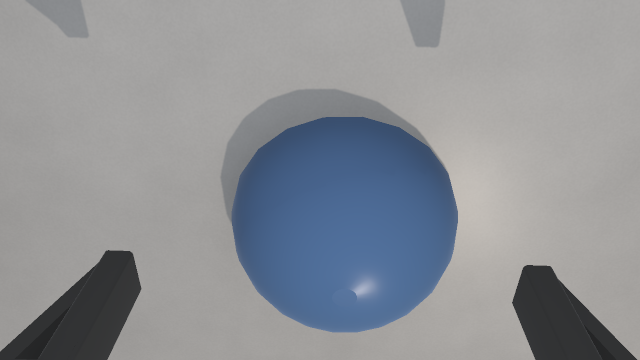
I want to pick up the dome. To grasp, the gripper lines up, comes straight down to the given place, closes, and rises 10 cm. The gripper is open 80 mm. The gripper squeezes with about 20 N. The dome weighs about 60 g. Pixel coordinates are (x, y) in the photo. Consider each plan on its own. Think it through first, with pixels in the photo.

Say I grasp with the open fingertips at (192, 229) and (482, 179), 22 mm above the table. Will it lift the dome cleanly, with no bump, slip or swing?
Way in: clear.
The fingers overlap it by 10 mm from their tips.
They meet a corner or a slope.
That's too steep for friction to hold.
Answer: No

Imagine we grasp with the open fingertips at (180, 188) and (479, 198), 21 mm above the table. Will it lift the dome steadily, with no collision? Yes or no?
Way in: clear.
The fingers overlap it by 9 mm from their tips.
They meet a corner or a slope.
That's too steep for friction to hold.
Answer: No
